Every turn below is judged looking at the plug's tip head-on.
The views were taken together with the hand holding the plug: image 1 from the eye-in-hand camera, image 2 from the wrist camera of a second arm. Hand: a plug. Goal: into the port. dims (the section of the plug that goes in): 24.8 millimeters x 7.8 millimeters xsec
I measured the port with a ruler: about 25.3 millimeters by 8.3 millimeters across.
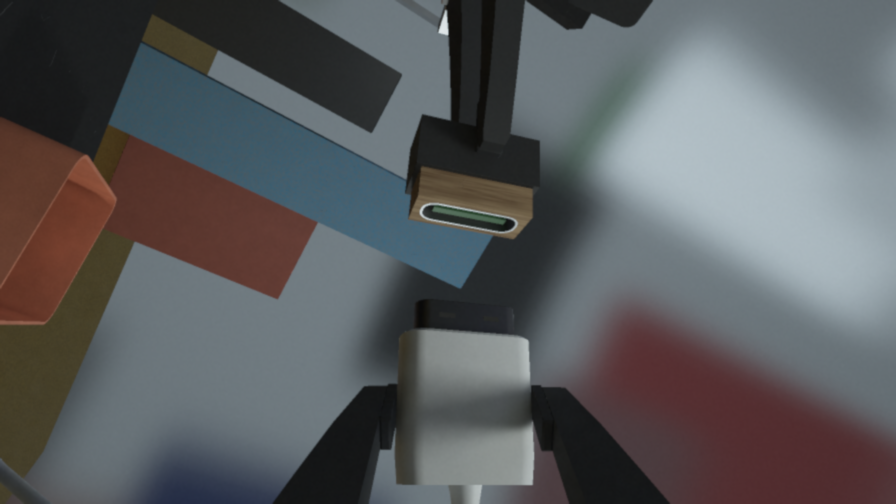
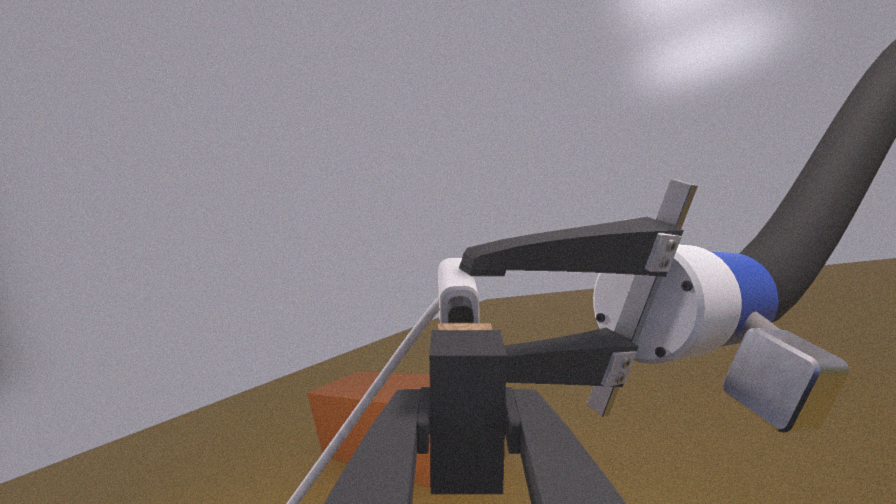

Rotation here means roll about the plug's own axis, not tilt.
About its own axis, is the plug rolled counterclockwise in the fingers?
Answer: yes
